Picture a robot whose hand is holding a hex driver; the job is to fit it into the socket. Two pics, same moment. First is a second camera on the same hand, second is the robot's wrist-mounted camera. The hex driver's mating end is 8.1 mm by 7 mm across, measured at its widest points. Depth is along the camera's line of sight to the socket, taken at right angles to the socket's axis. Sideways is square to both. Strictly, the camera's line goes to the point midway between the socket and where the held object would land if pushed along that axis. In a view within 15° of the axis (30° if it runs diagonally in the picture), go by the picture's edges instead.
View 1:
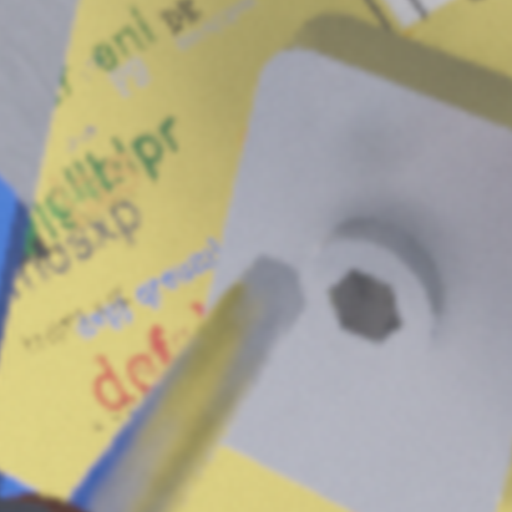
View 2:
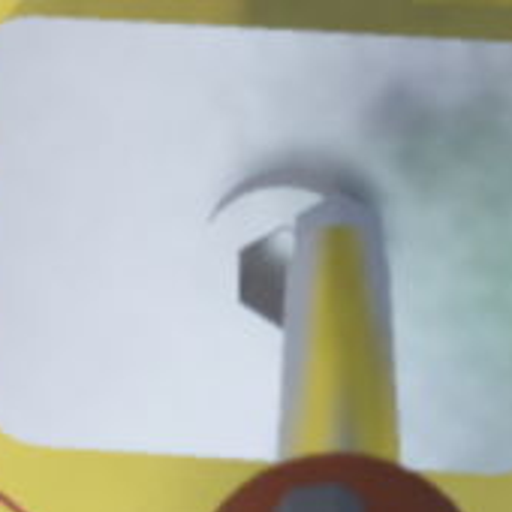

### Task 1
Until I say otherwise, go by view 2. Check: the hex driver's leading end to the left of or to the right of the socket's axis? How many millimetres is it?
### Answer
right, 3.2 mm
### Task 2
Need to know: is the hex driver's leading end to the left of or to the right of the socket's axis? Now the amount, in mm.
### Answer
right, 3.2 mm
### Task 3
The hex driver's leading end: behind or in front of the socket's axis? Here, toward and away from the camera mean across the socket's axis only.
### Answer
in front
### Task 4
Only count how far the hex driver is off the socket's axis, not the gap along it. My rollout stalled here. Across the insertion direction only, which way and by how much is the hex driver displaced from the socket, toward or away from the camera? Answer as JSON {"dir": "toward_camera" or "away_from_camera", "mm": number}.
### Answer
{"dir": "toward_camera", "mm": 9.5}
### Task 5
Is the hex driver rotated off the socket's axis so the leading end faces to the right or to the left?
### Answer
left
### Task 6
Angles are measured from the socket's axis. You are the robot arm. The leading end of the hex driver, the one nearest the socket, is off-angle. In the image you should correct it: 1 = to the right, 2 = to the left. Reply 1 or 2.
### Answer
1
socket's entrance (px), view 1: [364, 307]
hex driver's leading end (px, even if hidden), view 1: [273, 288]
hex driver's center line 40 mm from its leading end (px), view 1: [167, 442]
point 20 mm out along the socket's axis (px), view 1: [320, 386]
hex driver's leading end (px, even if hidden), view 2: [338, 238]
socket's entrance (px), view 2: [284, 278]
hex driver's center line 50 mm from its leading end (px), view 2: [338, 465]
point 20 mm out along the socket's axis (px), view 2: [259, 347]
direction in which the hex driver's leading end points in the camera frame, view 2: [0.00, -0.48, 0.87]
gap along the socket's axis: 15.9 mm
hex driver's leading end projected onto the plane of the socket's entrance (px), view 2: [354, 190]
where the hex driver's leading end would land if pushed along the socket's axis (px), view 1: [310, 234]
